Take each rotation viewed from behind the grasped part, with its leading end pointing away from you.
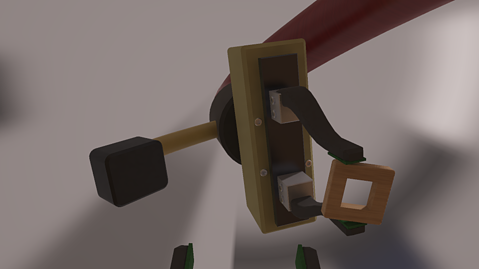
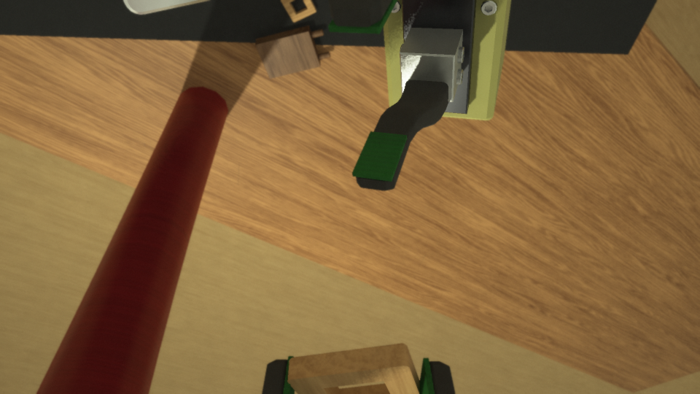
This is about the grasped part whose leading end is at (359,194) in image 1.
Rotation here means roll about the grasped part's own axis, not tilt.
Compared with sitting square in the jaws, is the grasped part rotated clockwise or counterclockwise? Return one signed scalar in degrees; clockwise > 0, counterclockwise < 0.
-15.0
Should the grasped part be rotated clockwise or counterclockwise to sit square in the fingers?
clockwise
